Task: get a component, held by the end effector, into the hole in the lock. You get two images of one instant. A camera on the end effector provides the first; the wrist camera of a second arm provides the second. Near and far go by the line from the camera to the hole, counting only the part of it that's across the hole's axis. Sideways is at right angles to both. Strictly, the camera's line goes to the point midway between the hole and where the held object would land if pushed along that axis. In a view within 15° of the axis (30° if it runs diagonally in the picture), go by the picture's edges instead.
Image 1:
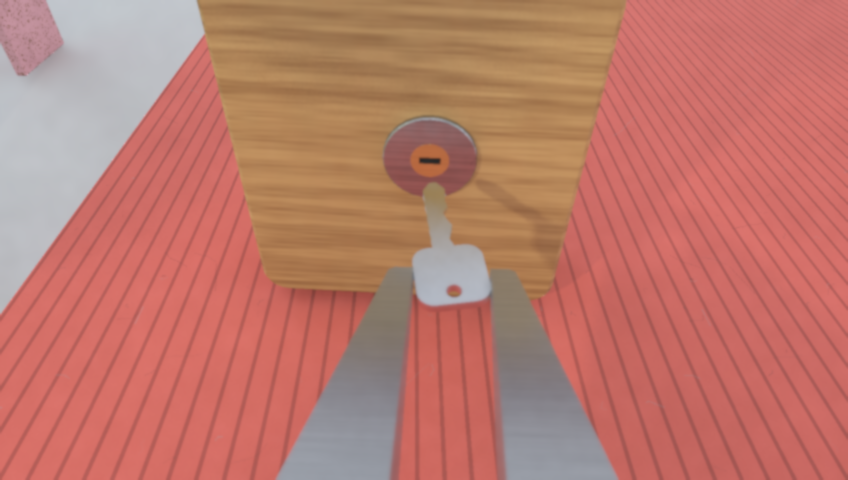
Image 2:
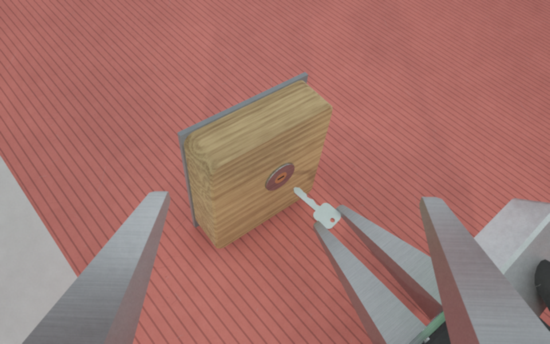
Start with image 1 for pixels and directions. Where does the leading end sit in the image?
(432, 184)

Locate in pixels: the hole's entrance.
(429, 160)

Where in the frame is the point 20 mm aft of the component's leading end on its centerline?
(442, 233)

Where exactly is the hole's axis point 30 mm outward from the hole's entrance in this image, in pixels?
(425, 220)

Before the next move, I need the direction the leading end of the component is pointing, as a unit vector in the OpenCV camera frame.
[-0.12, -0.73, 0.67]

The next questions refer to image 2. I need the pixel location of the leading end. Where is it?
(294, 188)

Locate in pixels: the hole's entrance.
(280, 177)

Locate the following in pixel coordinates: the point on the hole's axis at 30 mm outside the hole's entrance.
(303, 202)

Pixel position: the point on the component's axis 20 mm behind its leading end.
(312, 204)

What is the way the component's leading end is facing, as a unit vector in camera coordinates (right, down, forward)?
[-0.73, -0.63, 0.28]

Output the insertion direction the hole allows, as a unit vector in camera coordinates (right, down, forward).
[-0.61, -0.66, 0.43]

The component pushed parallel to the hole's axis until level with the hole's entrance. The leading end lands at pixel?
(282, 175)

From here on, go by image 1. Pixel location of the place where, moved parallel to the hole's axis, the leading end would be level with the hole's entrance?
(434, 155)

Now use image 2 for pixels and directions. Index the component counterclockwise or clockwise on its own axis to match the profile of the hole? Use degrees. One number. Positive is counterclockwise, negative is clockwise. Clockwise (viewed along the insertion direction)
-3

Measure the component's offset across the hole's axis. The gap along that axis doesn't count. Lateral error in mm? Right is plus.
2.2 mm

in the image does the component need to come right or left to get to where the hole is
left

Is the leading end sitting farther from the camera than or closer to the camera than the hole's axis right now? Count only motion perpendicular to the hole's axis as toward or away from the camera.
Closer

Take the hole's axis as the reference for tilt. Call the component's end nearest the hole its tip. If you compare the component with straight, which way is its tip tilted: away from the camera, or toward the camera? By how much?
Toward the camera, 9 degrees

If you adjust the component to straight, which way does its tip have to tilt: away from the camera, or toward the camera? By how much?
Away from the camera, 9 degrees

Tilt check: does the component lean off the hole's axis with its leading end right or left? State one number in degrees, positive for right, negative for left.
-6

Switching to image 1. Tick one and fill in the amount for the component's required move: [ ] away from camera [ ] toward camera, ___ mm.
Away from camera, 2.1 mm
